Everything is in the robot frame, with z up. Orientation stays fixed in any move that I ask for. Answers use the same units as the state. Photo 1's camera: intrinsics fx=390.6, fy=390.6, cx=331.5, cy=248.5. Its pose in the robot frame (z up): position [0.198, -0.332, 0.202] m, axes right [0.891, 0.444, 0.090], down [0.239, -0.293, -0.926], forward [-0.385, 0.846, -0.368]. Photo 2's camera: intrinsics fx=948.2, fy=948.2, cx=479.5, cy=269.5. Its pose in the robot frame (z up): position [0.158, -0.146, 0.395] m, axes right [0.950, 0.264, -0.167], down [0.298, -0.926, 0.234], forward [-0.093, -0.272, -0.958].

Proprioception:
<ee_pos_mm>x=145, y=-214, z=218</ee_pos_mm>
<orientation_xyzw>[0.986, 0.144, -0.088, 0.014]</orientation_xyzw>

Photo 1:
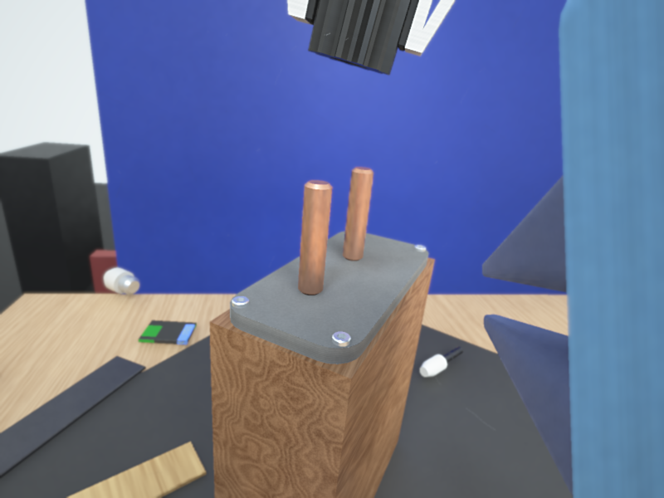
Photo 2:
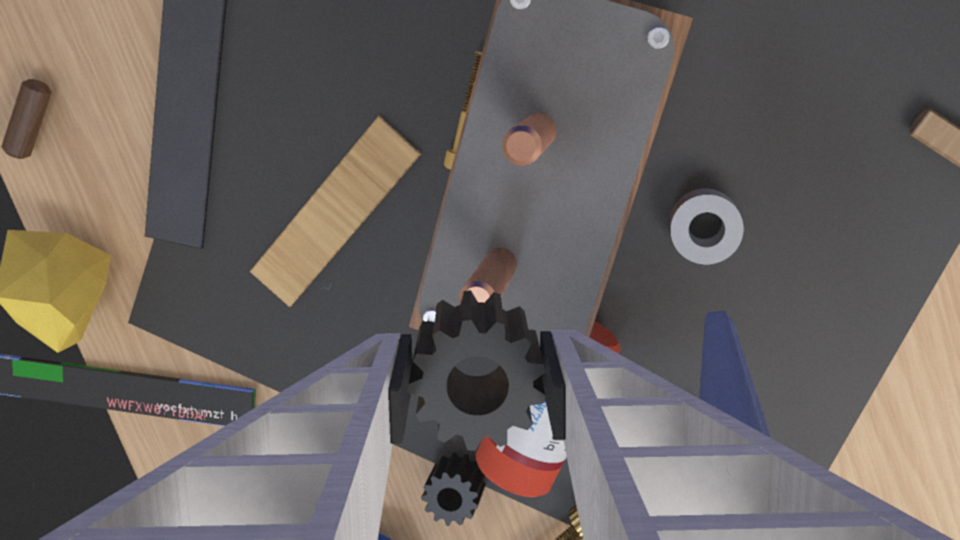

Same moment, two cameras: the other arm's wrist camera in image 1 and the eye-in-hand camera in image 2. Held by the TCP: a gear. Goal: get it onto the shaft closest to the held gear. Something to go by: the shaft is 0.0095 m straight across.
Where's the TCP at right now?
x=145, y=-214, z=218

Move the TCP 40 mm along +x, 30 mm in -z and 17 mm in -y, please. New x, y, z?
x=185, y=-231, z=188
